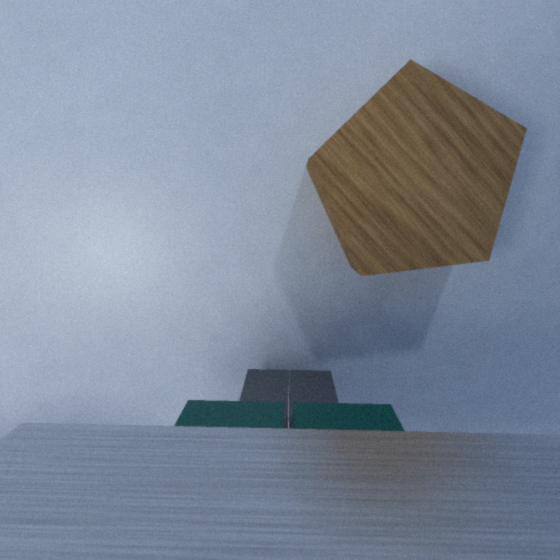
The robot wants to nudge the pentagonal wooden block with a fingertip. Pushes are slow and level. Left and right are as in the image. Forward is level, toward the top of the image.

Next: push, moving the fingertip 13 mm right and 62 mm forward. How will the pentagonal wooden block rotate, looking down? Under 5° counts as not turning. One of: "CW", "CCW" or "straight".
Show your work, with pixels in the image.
The push goes from [289, 385] to [331, 196].
In the image, it goes mostly up.
The center of mass is at [407, 182]. Projected to the push's height, it's at [402, 183].
The push's line passes left of the center of mass.
Pushing up, left of the center of mass, turns it clockwise.
Answer: CW
